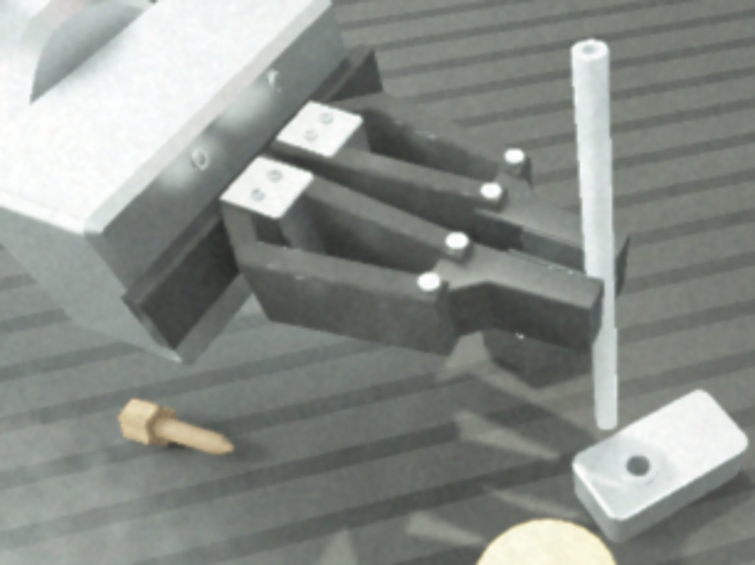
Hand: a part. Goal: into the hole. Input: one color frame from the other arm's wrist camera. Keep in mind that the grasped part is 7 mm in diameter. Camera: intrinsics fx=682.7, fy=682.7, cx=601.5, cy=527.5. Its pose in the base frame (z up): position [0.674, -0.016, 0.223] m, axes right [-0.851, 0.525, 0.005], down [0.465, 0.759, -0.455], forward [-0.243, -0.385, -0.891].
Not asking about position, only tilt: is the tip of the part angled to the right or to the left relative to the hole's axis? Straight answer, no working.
Right
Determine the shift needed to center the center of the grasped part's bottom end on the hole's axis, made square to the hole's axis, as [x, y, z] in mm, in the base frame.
[0.2, 19.7, 0.0]
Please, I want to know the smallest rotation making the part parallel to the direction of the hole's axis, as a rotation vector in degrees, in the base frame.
[-4, 0, 0]
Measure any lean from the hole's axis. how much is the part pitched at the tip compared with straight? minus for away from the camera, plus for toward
+3.2°
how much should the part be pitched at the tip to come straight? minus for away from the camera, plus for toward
-3.2°
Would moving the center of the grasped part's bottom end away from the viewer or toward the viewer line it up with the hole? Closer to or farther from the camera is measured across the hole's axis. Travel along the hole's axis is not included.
Toward
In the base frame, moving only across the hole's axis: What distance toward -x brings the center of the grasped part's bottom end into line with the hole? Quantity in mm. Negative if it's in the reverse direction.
0
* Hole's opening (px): (638, 465)
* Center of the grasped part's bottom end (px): (607, 421)
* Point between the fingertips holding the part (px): (608, 295)
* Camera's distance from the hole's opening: 22.5 cm
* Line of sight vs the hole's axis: 32.4°
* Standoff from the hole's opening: 1 mm
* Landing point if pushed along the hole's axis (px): (607, 423)
